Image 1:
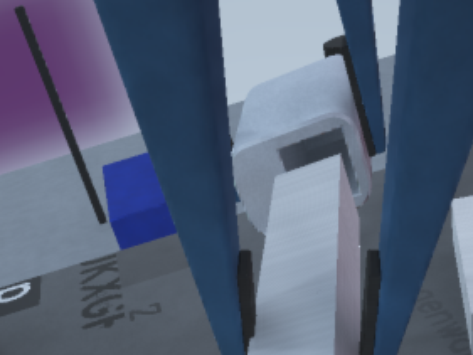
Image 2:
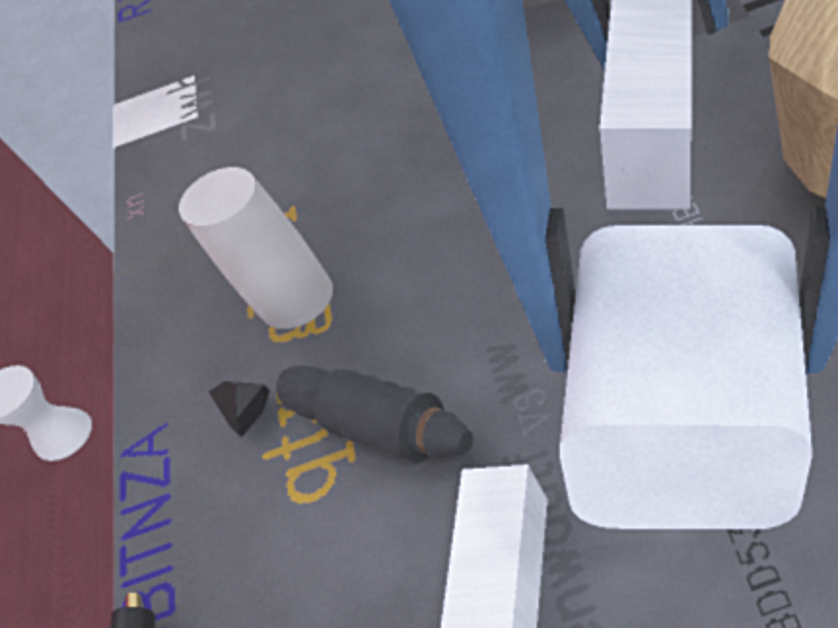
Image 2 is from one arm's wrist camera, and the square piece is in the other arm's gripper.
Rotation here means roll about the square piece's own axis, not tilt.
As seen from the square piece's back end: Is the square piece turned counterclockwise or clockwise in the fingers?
counterclockwise
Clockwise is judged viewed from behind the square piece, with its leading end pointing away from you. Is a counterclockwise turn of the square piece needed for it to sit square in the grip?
no
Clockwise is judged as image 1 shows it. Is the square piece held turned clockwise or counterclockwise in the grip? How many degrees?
counterclockwise, 19 degrees
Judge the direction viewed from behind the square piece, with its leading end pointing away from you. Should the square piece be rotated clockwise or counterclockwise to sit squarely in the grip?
clockwise
